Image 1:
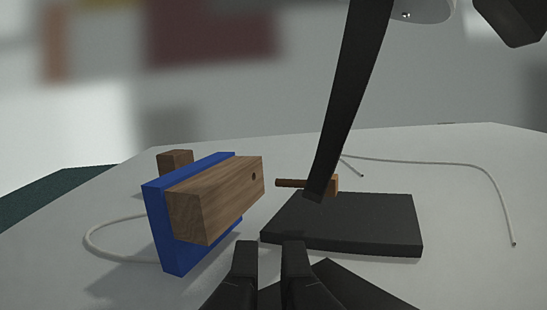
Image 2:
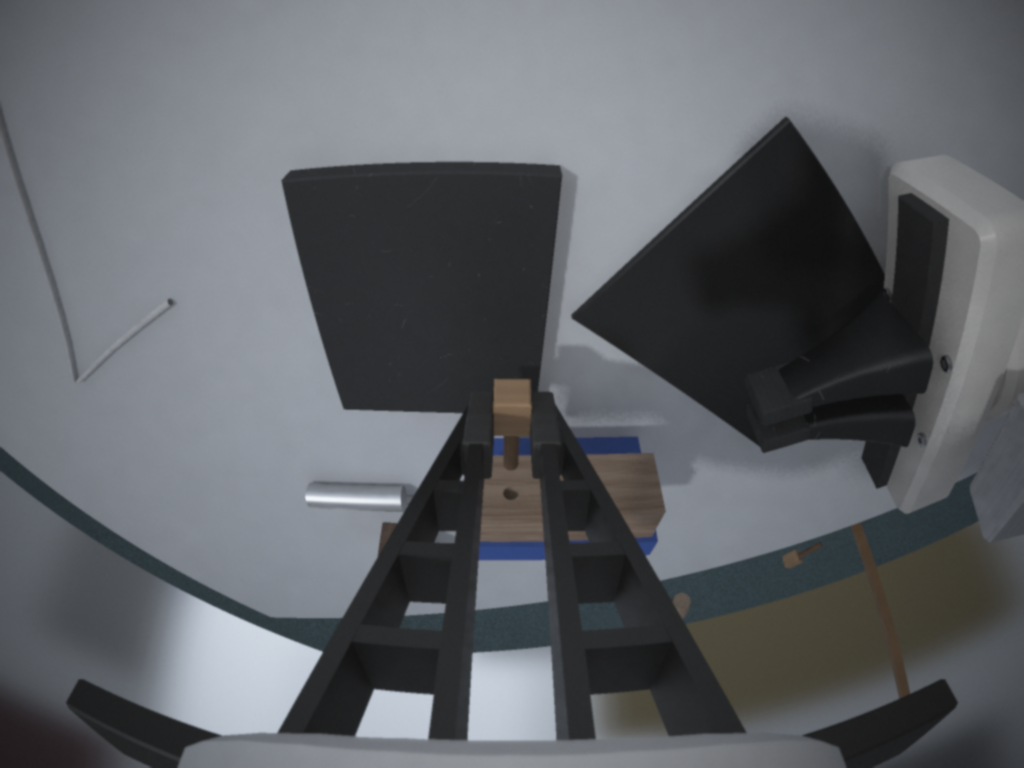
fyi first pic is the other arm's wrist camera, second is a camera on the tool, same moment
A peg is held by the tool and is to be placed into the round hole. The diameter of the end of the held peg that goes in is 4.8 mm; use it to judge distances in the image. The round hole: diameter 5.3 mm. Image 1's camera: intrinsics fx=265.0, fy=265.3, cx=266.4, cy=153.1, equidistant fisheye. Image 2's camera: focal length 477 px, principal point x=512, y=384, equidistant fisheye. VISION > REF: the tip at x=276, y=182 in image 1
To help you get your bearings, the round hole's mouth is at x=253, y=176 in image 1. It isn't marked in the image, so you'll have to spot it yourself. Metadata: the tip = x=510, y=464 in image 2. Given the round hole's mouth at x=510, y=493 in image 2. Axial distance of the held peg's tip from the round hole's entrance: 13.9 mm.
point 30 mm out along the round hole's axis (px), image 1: x=303, y=179
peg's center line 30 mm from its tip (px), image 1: x=328, y=185
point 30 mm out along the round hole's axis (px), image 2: x=510, y=441
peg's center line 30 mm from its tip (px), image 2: x=512, y=403
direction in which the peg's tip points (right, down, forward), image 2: [-0.01, 0.69, 0.73]
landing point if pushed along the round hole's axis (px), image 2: x=510, y=486
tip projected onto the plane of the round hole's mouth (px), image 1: x=254, y=181
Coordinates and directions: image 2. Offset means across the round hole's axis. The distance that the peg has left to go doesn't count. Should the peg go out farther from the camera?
No
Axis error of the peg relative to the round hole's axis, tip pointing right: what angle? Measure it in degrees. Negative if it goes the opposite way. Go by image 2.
-1
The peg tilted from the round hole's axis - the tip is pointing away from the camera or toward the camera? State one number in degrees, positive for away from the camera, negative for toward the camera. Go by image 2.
0
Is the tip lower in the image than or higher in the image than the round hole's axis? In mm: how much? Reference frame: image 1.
lower, 2.6 mm
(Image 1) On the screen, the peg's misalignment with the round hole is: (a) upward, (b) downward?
(b) downward
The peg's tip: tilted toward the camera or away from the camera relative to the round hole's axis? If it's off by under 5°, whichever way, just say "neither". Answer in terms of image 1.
neither
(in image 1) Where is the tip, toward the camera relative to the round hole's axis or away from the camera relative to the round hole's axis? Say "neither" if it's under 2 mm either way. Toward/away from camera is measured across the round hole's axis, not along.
neither
